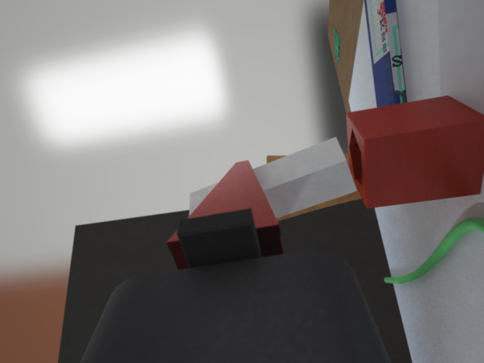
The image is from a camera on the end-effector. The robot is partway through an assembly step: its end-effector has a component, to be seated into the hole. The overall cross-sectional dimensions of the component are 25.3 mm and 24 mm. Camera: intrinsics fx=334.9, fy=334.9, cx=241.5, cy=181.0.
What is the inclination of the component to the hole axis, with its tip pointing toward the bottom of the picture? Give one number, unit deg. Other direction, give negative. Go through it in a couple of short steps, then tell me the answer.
Tip at (346, 164)
30 mm back along its center line: (283, 187)
If it were straight, that would be at (279, 174)
The difference has a component of 13.6 px toward the bottom of the picture
At about 2.17 px/mm, that's 13.6 / 2.17 = 6.3 mm
Its back end leans asin(6.3 / 30) = 12° that way, so its tip points toward the top of the picture
Answer: -12
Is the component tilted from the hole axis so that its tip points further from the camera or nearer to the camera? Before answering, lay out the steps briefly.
If it were straight, the component would be seen about 81° from end-on
It's seen about 87° from end-on
Its back end leans 87 - 81 = 6° further from the camera, so its tip points nearer to the camera
Answer: nearer
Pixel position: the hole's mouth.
(355, 158)
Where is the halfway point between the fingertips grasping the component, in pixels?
(249, 192)
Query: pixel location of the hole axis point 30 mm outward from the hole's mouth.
(289, 168)
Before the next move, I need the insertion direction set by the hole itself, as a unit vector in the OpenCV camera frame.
[0.98, -0.14, -0.15]
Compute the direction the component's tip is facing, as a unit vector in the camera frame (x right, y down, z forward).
[0.90, -0.34, -0.25]
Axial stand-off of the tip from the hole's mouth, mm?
5.0 mm
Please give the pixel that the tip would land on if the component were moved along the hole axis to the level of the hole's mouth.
(357, 163)
